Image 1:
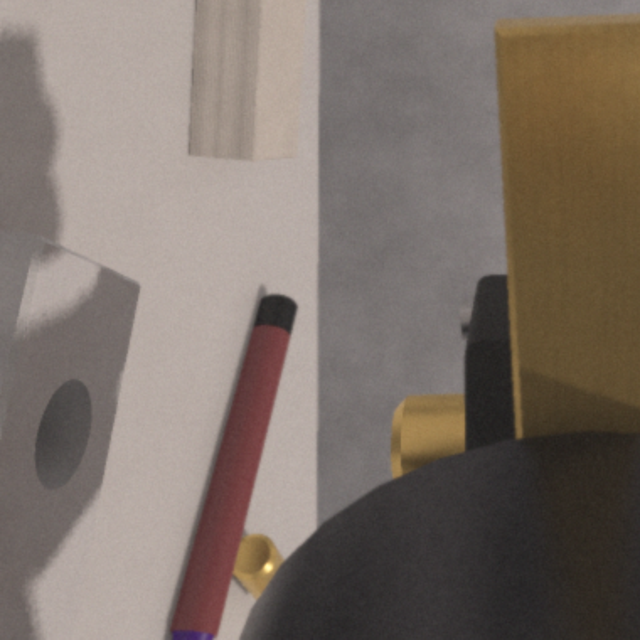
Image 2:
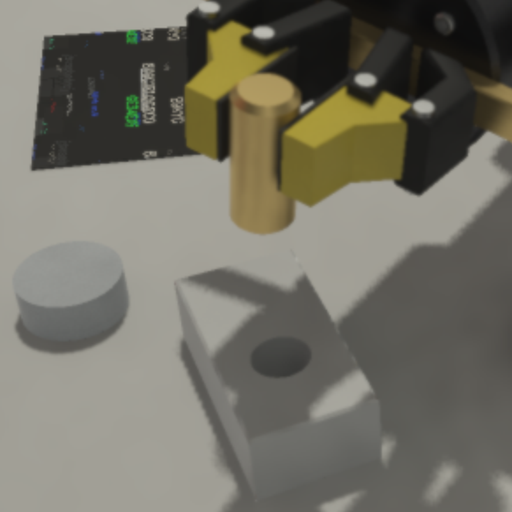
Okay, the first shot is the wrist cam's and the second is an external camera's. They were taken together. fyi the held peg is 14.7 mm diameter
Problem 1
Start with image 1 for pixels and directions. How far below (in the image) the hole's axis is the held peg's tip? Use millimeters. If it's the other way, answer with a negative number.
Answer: -1.6
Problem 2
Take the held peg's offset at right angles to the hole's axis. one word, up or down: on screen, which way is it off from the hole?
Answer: up
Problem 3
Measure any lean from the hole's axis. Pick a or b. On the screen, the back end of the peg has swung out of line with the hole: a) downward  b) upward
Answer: b
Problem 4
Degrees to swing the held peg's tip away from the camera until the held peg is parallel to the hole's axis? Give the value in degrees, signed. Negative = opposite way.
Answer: -4
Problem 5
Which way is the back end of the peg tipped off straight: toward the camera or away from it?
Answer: The back end is tipped toward the camera.
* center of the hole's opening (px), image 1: (65, 433)
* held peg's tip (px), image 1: (398, 447)
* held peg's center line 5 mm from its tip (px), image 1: (433, 446)
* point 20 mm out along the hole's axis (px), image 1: (210, 444)
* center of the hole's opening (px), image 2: (281, 356)
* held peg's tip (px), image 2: (262, 217)
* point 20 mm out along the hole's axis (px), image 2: (274, 297)
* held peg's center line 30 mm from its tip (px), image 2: (265, 114)
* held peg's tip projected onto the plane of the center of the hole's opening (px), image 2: (278, 362)
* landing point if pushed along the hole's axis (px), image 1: (71, 422)
